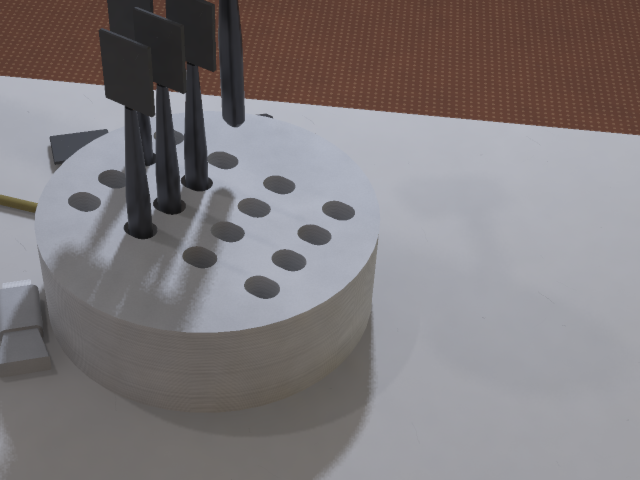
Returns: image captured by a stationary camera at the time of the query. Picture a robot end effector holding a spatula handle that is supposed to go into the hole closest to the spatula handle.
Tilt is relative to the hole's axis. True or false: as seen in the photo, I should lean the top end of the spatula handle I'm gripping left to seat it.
False
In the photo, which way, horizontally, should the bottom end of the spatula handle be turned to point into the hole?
Left
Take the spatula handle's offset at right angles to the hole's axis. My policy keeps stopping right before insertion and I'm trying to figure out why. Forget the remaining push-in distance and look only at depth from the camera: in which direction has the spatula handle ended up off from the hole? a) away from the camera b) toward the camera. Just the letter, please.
b
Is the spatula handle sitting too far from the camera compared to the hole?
No
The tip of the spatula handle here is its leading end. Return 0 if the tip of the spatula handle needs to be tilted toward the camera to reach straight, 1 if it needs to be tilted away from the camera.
0
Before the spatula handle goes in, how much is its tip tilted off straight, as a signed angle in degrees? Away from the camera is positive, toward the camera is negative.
+2°
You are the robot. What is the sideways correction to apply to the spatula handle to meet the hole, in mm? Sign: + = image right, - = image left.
-6.8 mm
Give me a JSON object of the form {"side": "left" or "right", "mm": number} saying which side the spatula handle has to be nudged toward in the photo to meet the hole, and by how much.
{"side": "left", "mm": 6.8}
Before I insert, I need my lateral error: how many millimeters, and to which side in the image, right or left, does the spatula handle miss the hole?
6.8 mm, right
